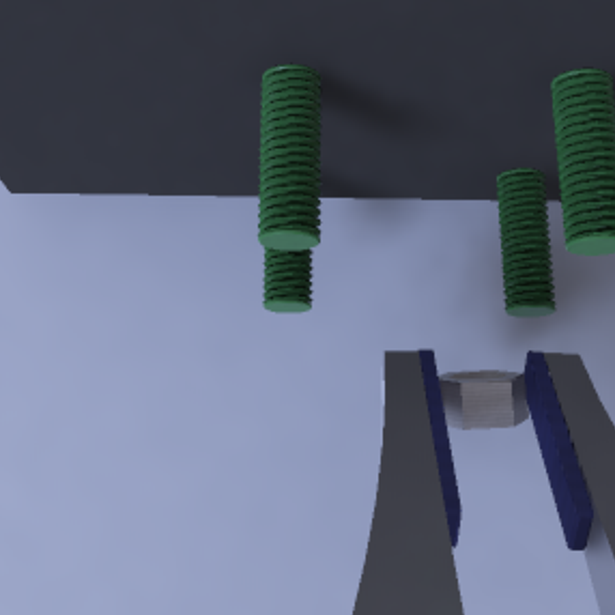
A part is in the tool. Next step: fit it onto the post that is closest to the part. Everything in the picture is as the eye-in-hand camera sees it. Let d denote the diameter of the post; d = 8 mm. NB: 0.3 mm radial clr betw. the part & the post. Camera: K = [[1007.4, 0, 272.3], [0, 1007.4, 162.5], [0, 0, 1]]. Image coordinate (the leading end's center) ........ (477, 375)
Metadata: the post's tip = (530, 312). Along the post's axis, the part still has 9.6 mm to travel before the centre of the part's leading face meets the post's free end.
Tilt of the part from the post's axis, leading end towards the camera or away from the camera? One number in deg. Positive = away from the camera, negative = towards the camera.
-17
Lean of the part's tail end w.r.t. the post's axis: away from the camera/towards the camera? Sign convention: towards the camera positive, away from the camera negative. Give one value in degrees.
-17
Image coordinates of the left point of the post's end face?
(505, 313)
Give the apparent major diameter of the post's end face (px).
51
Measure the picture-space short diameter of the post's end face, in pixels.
11
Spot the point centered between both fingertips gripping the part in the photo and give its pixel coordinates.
(477, 365)
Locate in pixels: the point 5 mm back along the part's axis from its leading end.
(479, 408)
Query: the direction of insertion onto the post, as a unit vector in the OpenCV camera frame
[0.02, -0.93, 0.36]
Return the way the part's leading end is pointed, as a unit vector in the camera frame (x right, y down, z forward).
[-0.06, -1.00, 0.08]
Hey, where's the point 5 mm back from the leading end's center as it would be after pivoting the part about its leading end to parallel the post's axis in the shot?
(479, 409)
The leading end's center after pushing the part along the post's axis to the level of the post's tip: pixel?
(474, 313)
